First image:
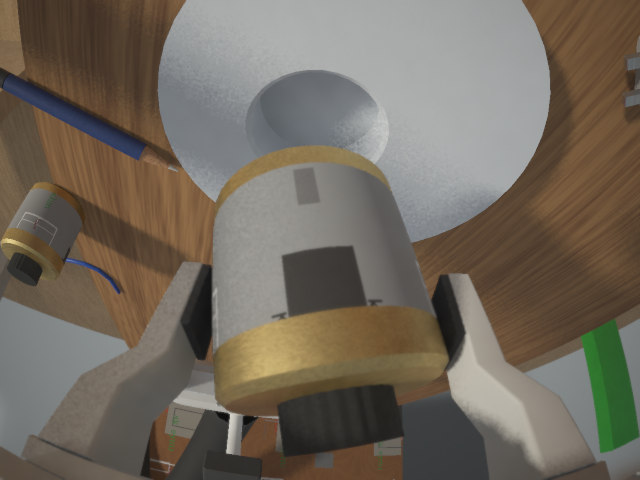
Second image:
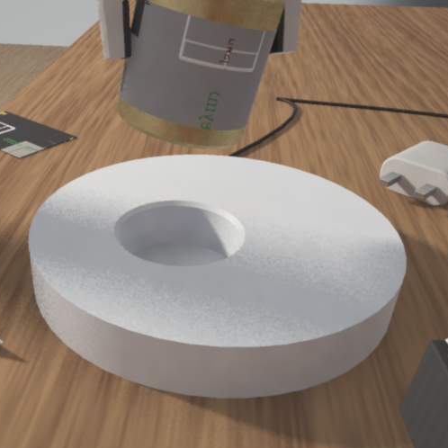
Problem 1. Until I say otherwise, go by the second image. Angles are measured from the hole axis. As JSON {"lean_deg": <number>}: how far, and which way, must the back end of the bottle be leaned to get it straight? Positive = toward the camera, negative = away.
{"lean_deg": 3}

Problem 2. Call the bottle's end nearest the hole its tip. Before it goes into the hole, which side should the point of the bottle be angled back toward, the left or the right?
It should be angled back toward the right.

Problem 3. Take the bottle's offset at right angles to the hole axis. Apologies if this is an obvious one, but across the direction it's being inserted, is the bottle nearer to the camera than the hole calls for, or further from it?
further

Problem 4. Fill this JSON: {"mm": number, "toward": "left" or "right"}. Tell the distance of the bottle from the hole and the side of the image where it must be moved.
{"mm": 2.6, "toward": "right"}

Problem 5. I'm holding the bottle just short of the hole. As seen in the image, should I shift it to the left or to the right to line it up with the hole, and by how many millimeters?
To the right, 2.6 mm

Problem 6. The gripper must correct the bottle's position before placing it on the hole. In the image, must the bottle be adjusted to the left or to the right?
To the right
